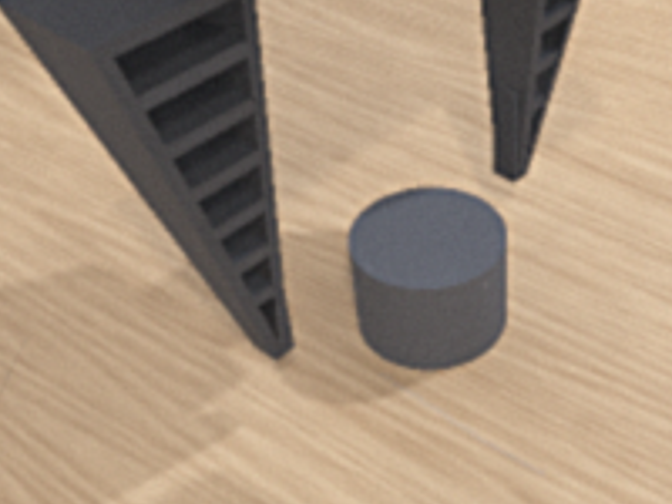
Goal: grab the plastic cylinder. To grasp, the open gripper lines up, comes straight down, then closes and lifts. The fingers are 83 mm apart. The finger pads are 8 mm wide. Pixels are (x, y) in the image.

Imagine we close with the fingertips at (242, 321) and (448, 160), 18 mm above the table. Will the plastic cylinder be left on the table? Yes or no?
Yes
